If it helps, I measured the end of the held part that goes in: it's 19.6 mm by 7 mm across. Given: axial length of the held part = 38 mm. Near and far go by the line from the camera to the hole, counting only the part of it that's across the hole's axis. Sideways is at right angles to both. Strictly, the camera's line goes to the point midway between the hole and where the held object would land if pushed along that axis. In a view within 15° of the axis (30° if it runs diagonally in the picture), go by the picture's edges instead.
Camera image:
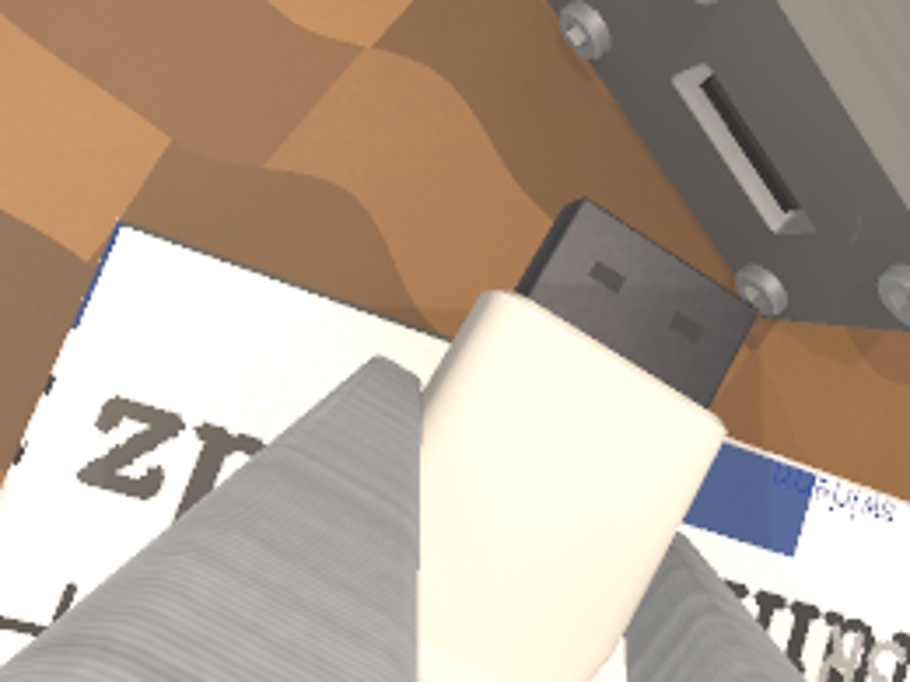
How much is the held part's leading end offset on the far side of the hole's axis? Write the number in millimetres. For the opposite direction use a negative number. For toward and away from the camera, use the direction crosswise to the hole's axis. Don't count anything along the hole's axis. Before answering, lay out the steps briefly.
Leading end at (660, 256), hole at (742, 153)
Gap along the axis ≈ 13.8 mm
Pushed straight in, it lands at (759, 169)
Its miss has a component of 1.7 px towards the camera
Scale that way ≈ 5.14 px/mm
Offset = 1.7 / 5.14 = 0.3 mm
=> -0.3

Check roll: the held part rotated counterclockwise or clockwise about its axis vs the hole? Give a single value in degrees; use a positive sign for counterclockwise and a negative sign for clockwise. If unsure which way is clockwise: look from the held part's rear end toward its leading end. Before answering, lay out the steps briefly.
Across its leading end, its midline runs from (573, 199) to (744, 311)
Matched to the hole, that would run from (578, 198) to (738, 310)
So it's rolled about 8° counterclockwise
=> +8

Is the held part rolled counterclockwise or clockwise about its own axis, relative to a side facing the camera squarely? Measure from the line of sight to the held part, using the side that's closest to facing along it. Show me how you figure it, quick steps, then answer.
Across its leading end, its midline runs from (573, 199) to (744, 311)
Square to the camera, that would run from (568, 205) to (754, 308)
So it's rolled about 16° clockwise
=> Clockwise

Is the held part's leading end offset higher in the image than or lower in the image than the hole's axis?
Lower

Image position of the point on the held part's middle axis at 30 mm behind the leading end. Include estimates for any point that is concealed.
(496, 550)

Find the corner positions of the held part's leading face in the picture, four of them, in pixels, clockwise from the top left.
(563, 204), (583, 195), (761, 310), (729, 311)

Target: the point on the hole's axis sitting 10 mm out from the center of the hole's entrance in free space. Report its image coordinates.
(671, 214)

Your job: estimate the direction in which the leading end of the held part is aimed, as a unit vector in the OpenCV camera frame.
[0.50, -0.84, 0.22]

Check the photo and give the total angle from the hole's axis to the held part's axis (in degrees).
20 degrees

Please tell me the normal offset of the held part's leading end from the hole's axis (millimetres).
2.3 mm
